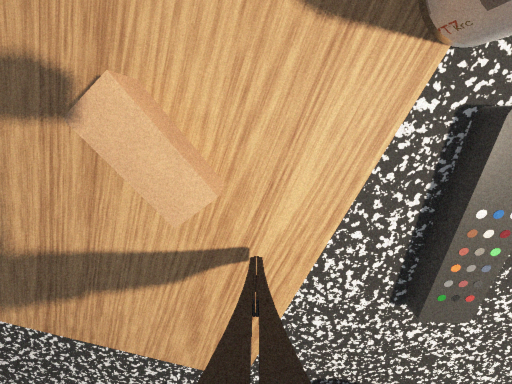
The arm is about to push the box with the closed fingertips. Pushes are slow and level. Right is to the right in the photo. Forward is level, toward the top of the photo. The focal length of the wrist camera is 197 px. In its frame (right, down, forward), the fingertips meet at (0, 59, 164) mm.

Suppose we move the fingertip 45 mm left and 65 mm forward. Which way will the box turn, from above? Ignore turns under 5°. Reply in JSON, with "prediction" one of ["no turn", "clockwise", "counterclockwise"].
{"prediction": "no turn"}
